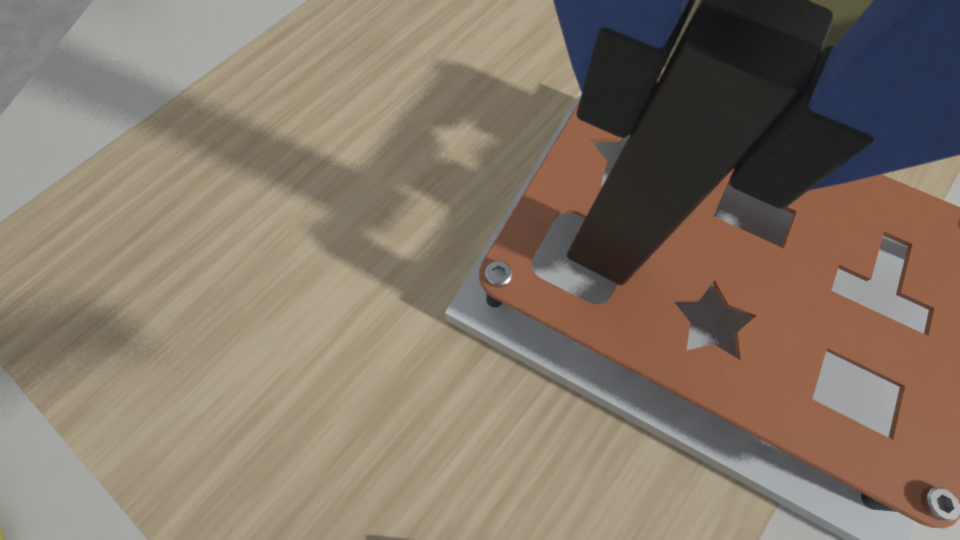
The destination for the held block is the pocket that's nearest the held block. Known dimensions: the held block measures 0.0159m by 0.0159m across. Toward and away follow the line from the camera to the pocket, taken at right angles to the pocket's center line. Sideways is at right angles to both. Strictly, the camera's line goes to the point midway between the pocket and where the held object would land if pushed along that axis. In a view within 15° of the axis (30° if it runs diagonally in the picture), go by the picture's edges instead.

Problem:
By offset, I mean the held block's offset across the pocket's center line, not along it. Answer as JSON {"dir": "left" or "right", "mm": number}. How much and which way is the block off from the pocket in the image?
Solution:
{"dir": "right", "mm": 4.2}
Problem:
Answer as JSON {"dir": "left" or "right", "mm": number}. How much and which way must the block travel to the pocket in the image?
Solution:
{"dir": "left", "mm": 4.2}
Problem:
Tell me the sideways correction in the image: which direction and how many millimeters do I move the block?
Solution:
Left, 4.2 mm
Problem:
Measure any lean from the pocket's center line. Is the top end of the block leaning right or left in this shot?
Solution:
Right.
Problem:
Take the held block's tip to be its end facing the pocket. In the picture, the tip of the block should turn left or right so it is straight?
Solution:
right
